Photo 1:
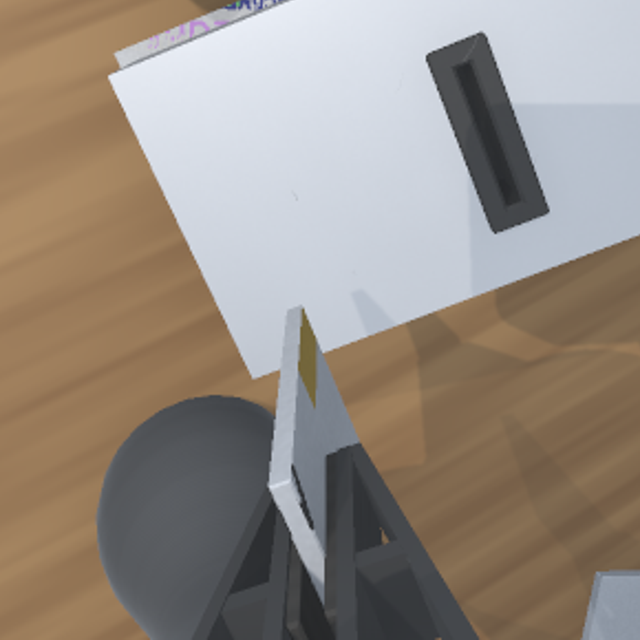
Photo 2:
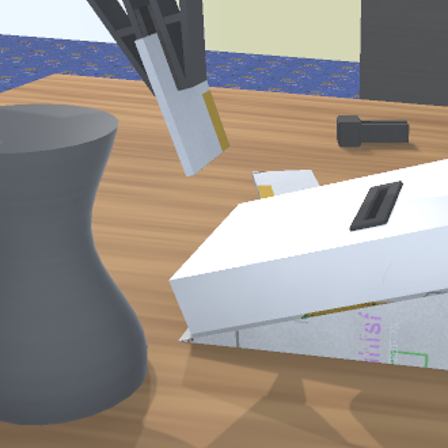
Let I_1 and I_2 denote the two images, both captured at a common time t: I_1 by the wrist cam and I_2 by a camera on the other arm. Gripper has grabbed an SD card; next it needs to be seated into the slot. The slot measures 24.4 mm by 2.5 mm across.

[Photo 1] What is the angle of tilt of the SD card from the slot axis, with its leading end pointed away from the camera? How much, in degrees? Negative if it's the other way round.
0
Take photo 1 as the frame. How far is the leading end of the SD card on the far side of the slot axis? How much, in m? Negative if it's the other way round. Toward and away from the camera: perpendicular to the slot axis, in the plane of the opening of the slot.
0.0186
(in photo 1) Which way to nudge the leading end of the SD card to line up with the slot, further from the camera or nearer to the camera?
nearer
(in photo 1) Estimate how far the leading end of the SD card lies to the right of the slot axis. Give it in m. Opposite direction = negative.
-0.0328
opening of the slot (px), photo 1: (489, 136)
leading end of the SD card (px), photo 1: (327, 384)
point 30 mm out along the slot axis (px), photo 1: (547, 200)
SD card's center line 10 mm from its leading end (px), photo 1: (328, 433)
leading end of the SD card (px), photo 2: (209, 160)
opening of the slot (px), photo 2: (376, 202)
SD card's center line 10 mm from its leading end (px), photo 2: (195, 122)
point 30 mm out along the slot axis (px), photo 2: (345, 93)
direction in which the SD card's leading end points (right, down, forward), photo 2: [0.25, 0.89, 0.38]
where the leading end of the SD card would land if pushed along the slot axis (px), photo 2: (241, 249)
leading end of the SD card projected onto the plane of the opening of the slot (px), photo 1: (327, 299)
